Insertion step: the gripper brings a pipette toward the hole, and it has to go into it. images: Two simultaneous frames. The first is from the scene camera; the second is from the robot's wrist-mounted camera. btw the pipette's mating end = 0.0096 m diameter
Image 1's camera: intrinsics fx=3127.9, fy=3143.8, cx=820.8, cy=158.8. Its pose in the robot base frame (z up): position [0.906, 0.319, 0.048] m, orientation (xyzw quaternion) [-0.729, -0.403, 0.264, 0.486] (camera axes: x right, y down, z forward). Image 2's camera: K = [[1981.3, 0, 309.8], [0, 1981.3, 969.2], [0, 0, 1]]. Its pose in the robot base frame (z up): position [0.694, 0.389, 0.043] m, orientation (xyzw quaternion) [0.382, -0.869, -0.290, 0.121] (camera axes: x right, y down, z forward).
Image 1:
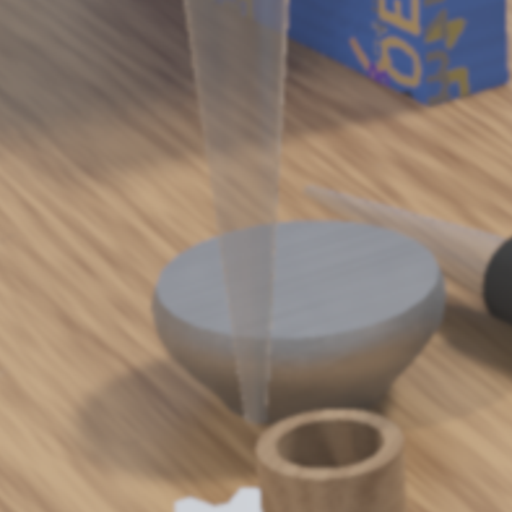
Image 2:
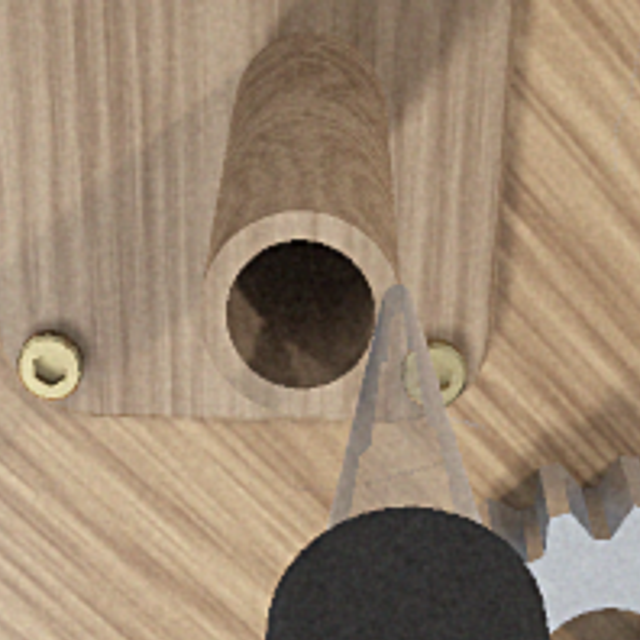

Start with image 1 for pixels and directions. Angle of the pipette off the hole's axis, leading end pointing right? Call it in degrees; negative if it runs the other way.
-1

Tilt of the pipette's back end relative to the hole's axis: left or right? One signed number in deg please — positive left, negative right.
-1

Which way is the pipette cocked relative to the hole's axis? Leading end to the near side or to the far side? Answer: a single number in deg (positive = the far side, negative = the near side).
-1
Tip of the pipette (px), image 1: (255, 419)
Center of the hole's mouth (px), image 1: (330, 443)
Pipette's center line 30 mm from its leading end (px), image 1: (241, 116)
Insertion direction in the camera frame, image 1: [-0.01, 0.92, 0.39]
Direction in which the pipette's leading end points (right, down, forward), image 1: [-0.03, 0.93, 0.37]
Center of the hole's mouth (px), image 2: (300, 316)
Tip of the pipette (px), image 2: (397, 298)
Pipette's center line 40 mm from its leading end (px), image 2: (405, 580)
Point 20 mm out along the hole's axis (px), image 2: (295, 428)
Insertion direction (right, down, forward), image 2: [0.01, -0.60, 0.80]
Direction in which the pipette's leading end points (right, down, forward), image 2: [0.03, -0.62, 0.79]
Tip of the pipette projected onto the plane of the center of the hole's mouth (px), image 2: (396, 284)
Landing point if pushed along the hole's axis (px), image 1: (257, 448)

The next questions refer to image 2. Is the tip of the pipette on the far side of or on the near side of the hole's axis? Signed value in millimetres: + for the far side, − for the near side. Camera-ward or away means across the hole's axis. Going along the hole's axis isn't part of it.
-2.0

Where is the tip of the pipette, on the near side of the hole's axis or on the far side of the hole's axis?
Near side
